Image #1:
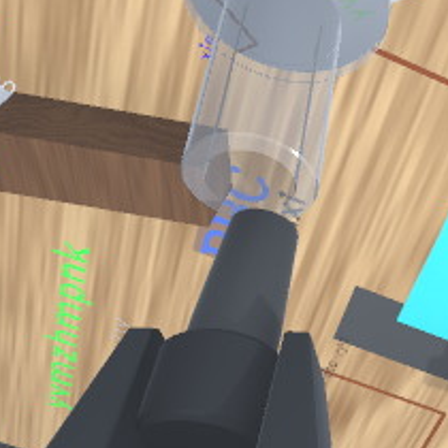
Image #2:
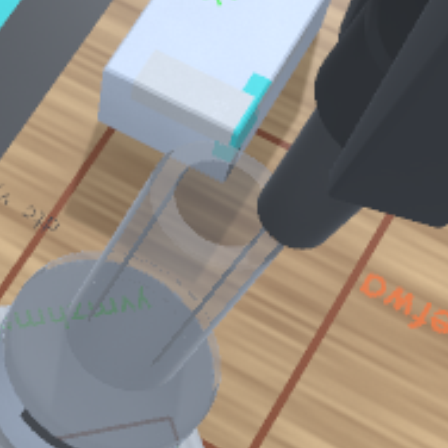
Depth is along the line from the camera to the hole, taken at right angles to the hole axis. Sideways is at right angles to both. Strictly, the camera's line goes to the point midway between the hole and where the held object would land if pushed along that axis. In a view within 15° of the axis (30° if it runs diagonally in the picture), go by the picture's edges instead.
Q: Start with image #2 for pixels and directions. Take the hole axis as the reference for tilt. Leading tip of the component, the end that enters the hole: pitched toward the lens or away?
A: Away
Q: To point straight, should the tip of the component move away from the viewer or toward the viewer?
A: toward
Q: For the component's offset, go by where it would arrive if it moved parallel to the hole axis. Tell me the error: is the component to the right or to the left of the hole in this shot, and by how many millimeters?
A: To the right, 8.6 millimeters
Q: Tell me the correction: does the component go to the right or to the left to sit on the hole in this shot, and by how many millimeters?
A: To the left, 8.6 millimeters
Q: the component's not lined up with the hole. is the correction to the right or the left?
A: to the left
